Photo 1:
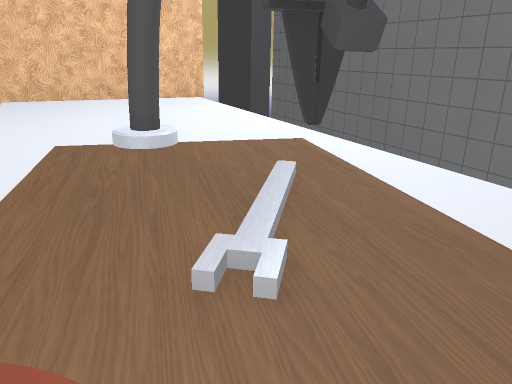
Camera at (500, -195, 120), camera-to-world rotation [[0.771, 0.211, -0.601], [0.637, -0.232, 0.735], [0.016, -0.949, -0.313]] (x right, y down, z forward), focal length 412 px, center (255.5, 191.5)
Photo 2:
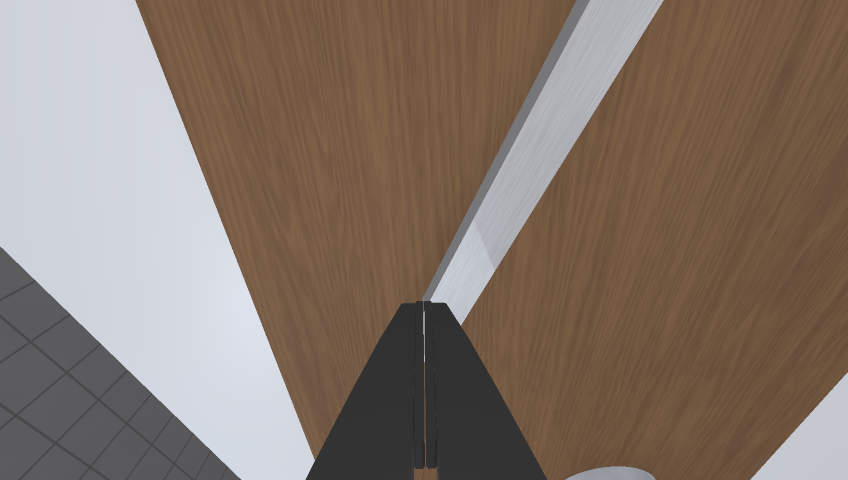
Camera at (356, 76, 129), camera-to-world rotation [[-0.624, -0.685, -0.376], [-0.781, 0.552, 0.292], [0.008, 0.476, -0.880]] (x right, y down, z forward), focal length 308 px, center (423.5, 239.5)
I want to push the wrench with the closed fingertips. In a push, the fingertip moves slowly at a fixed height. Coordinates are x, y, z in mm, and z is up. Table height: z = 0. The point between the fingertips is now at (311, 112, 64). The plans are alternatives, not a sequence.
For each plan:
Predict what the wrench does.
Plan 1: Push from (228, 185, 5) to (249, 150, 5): It slides along with almost no turn.
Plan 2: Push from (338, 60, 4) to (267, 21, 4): It slides, and turns counterclockwise by about 25° (seen from above).
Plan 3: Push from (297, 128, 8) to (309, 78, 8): It slides along with almost no turn.
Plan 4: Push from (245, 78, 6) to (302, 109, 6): It slides, and turns clockwise by about 15° (seen from above).
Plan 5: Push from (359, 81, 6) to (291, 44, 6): It slides, and turns counterclockwise by about 20° (seen from above).
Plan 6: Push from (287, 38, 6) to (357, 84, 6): It slides, and turns clockwise by about 30° (seen from above).
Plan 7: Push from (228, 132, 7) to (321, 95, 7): It slides, and turns clockwise by about 20° (seen from above).
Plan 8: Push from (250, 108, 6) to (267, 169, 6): It slides, and turns clockwise by about 10° (seen from above).
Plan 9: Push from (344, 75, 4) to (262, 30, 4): It slides, and turns counterclockwise by about 30° (seen from above).
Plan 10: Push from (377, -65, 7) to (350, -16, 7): It slides along with almost no turn.
